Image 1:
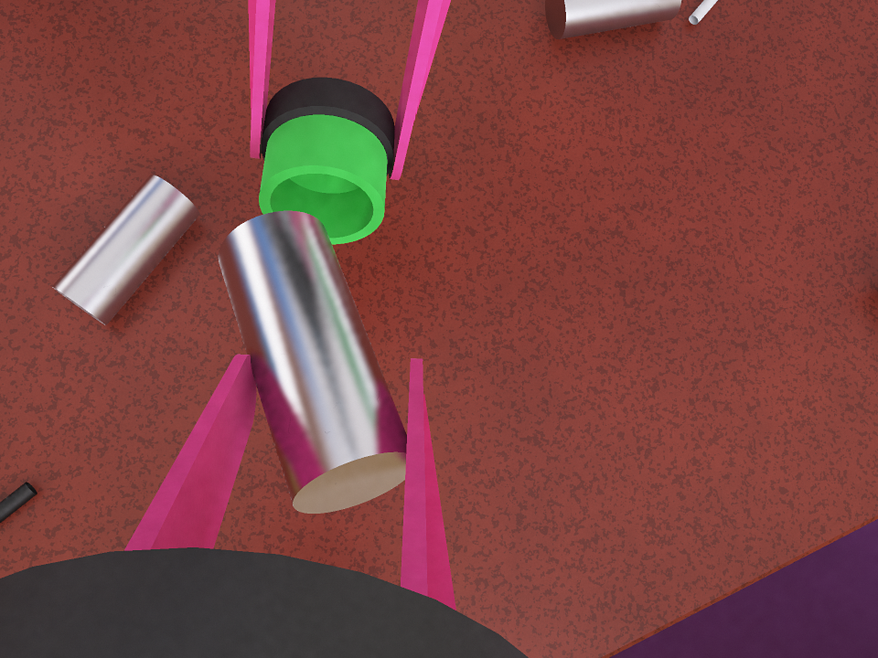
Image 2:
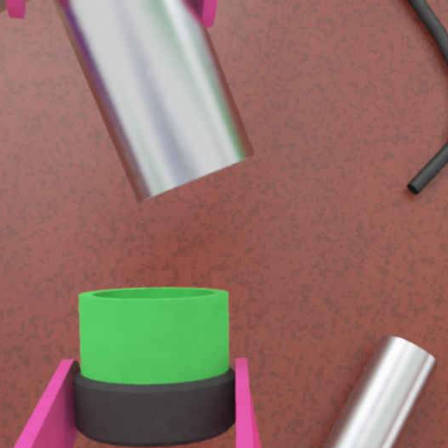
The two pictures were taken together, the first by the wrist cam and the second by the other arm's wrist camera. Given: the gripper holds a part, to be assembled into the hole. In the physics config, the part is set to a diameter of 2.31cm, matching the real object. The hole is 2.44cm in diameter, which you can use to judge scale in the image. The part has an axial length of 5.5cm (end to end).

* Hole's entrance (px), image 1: [322, 207]
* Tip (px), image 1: [273, 248]
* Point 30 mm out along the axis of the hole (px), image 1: [310, 315]
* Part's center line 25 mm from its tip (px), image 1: [308, 346]
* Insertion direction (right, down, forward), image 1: [0.01, -0.87, 0.50]
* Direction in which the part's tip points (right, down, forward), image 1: [-0.36, -0.81, 0.46]
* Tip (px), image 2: [196, 179]
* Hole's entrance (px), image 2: [154, 293]
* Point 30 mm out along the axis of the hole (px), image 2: [151, 141]
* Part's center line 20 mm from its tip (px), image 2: [153, 72]
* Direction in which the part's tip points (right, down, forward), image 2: [0.37, 0.91, 0.17]
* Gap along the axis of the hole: 22 mm
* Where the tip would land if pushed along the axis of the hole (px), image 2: [198, 298]
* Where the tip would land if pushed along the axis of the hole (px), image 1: [284, 168]
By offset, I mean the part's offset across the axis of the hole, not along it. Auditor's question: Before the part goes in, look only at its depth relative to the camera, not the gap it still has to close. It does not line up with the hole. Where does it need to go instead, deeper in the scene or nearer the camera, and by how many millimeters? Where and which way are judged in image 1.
Deeper in the scene, 12 mm
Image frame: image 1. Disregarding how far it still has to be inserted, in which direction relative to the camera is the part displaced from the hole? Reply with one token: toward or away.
toward
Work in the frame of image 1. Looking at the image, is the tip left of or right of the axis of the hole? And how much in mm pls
9 mm left
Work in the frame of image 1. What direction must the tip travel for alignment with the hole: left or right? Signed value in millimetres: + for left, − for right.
-9
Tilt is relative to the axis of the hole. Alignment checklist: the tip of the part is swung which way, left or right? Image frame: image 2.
right
